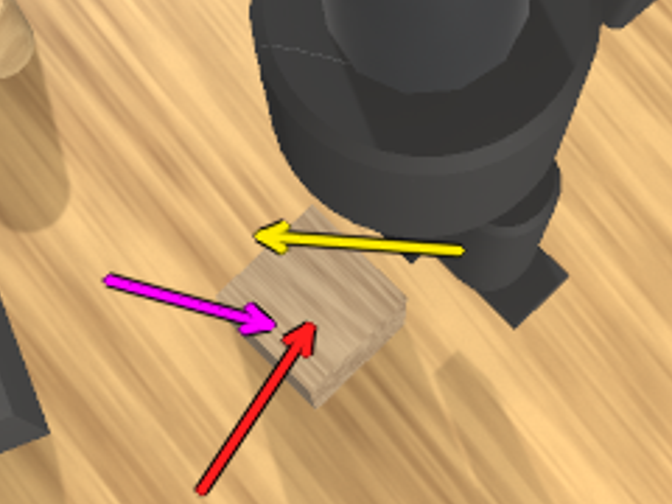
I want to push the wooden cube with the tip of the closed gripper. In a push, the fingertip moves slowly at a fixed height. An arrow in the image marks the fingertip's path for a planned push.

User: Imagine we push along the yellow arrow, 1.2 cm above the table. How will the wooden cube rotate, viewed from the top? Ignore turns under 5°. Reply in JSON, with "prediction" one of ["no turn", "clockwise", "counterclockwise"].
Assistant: {"prediction": "counterclockwise"}
